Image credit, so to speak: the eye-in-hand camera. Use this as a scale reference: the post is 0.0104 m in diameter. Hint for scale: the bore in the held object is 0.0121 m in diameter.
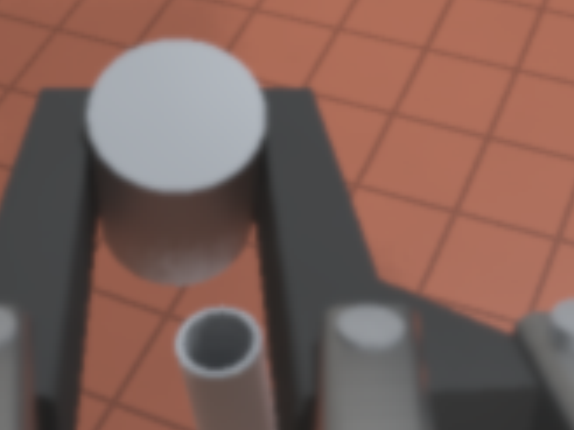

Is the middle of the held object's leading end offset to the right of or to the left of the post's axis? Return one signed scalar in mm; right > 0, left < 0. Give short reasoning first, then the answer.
Lower end at x=176, y=217, post at x=218, y=340
Gap along the axis ≈ 23.5 mm
Pushed straight on, it lands at x=204, y=341
Its miss has a component of 13.2 px left
Scale that way ≈ 8.43 px/mm
Offset = 13.2 / 8.43 = 1.6 mm
Answer: -1.6
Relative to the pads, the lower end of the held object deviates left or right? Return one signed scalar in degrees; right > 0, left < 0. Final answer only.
0
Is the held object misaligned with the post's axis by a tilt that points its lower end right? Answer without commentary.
No
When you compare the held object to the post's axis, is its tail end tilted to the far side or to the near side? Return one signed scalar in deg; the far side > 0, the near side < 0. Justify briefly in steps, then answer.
Lower end at x=176, y=217
20 mm back along its center line: x=176, y=119
If it were straight, that would be at x=145, y=81
The difference has a component of 37.7 px to the near side
At about 7.51 px/mm, that's 37.7 / 7.51 = 5.0 mm
Its tail end leans asin(5.0 / 20) = 14° that way, so its lower end points to the far side
Answer: -14
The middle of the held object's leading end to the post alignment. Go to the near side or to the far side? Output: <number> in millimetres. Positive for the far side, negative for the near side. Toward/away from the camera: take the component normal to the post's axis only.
-0.3
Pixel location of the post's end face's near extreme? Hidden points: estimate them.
x=226, y=376
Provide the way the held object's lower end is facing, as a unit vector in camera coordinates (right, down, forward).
[0.00, 0.57, 0.82]
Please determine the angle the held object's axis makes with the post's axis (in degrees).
16°
